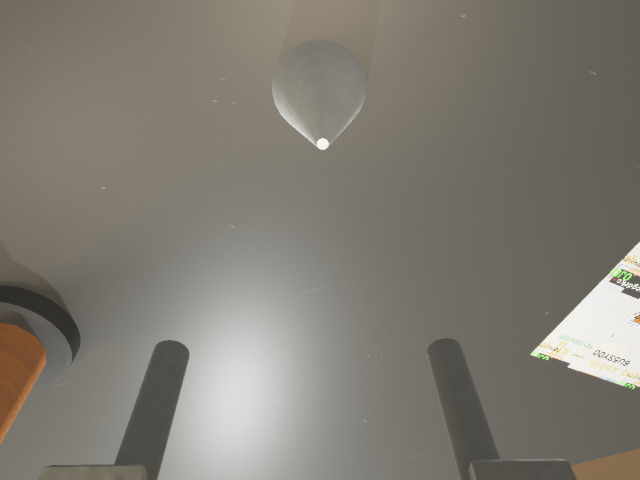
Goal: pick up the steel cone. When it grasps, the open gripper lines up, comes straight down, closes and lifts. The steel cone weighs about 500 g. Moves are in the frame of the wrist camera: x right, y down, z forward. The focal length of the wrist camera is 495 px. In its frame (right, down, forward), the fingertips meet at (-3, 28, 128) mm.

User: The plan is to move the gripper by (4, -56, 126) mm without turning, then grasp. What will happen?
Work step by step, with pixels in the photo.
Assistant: Open fingertips: (261, 186) and (380, 186)
Their height above the table: 55 mm
Way in: clear.
Between the pads: nothing. They close 19 mm to the side of it.
Answer: The fingers miss it, and close on air.

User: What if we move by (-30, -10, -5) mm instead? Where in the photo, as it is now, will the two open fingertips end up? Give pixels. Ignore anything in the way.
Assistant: (62, 313) and (310, 312)

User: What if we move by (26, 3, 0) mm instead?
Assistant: (293, 364) and (528, 362)

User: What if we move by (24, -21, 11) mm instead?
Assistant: (285, 268) and (501, 267)

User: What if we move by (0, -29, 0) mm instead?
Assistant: (190, 238) and (426, 237)

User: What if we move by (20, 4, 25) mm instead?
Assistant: (276, 344) and (473, 342)

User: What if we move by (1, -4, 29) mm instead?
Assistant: (217, 317) and (409, 316)

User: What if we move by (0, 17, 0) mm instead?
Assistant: (190, 416) and (426, 413)

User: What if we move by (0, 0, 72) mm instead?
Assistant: (237, 310) and (388, 309)
